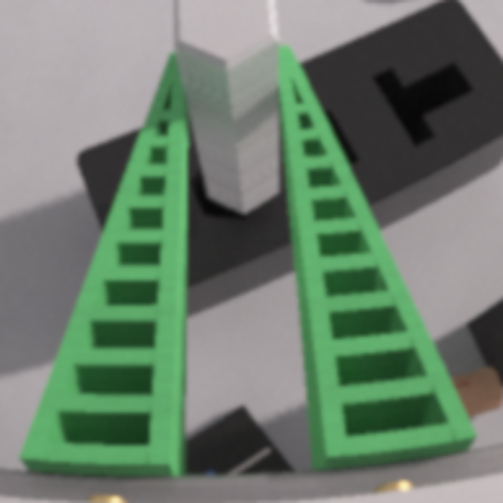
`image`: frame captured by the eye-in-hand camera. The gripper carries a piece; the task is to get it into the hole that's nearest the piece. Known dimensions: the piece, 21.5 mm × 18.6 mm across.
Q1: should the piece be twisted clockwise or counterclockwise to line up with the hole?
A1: counterclockwise
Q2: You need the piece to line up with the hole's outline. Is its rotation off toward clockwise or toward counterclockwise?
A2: It's off toward clockwise.
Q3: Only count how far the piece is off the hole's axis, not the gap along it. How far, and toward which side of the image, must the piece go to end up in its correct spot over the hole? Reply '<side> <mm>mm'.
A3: left 4.2mm
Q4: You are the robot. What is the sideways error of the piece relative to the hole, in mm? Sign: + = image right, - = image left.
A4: +4.2 mm
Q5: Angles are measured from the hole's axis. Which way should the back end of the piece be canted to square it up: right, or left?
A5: It should be canted right.
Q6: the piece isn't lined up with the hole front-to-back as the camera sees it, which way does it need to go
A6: back, away from the camera
